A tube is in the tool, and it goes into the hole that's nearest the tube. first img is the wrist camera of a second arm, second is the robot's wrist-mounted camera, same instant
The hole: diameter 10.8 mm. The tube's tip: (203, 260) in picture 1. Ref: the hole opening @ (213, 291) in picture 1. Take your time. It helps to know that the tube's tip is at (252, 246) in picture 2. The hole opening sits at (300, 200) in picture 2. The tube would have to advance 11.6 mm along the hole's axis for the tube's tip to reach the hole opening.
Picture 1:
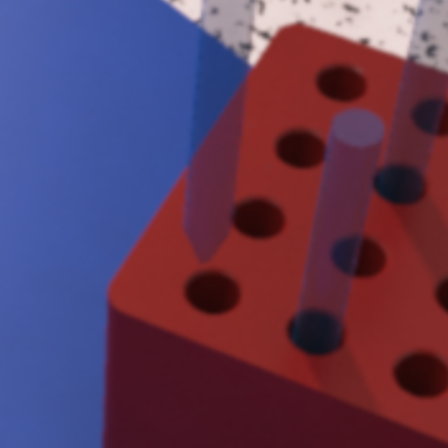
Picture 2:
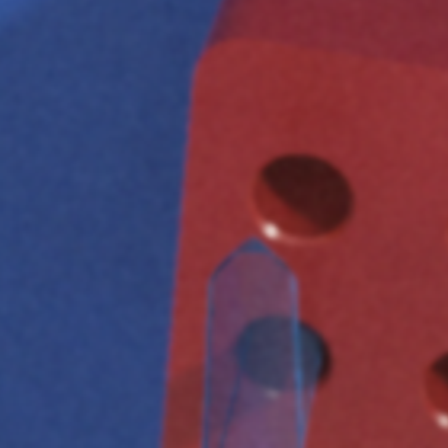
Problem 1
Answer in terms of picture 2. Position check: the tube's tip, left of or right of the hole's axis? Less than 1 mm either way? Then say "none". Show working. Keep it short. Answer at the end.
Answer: Tip at (252, 246), hole at (300, 200)
Gap along the axis ≈ 11.6 mm
Pushed straight in, it lands at (269, 183)
Its miss has a component of 34.4 px left
Scale that way ≈ 9.28 px/mm
Offset = 34.4 / 9.28 = 3.7 mm
Answer: left
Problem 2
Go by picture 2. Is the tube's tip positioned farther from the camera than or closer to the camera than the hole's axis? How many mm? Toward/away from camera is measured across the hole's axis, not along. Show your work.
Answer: Picture 2: tip at (252, 246), hole at (300, 200)
Picture 1: tip at (203, 260), hole at (213, 291)
Let g be the gap along the axis, d the offset away from picture 2's camera, and s the offset to the right in picture 2
s ≈ -3.7 mm
In picture 2 it looks 5.7 mm out along the axis: 0.57 g + 0.82 d + 0.01 s = 5.7
In picture 1 it looks 5.5 mm out along the axis: 0.66 g - 0.33 d + 0.68 s = 5.5
Solving: g = 11.6 mm, d = -1.1 mm
Answer: closer, 1.1 mm
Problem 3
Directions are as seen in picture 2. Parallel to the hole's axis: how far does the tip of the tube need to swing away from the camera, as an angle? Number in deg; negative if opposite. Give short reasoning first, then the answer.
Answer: Tip at (252, 246)
30 mm back along its center line: (252, 434)
If it were straight, that would be at (198, 444)
The difference has a component of 21.2 px closer to the camera
At about 8.75 px/mm, that's 21.2 / 8.75 = 2.4 mm
Its back end leans asin(2.4 / 30) = 5° that way, so its tip points farther from the camera
Answer: -5
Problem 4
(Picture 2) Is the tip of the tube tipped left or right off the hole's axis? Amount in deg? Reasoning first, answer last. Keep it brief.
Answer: Tip at (252, 246)
30 mm back along its center line: (252, 434)
If it were straight, that would be at (198, 444)
The difference has a component of 50.0 px right
At about 11.47 px/mm, that's 50.0 / 11.47 = 4.4 mm
Its back end leans asin(4.4 / 30) = 8° that way, so its tip points left
Answer: left, 8°
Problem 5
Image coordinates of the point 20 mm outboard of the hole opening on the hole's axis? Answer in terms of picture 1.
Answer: (222, 218)
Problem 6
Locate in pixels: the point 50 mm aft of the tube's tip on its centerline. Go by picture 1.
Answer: (227, 17)
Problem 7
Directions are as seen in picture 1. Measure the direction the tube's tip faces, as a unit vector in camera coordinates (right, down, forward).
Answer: [-0.01, 0.66, 0.75]
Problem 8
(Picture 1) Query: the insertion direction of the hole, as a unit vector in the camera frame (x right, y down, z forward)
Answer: [0.00, 0.53, 0.85]
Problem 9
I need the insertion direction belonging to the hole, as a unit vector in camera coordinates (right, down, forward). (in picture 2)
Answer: [0.16, -0.44, 0.88]
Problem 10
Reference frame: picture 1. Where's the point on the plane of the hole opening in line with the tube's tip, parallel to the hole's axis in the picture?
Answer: (199, 301)
